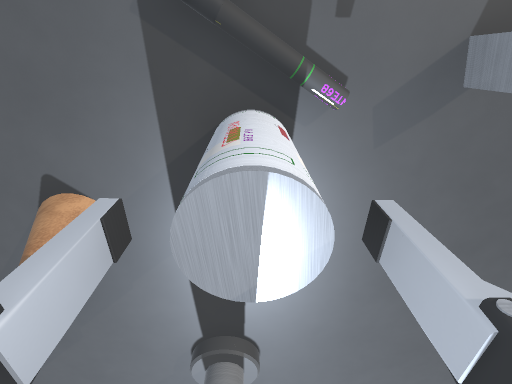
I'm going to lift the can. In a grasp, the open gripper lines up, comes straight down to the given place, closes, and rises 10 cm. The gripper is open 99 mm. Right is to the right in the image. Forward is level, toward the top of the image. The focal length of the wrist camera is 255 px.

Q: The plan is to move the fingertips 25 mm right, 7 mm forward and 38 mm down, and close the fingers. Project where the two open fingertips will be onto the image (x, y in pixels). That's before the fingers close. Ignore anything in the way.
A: [202, 167] and [385, 169]

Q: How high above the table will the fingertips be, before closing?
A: 77 mm

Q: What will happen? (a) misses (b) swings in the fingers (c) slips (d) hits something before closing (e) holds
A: d
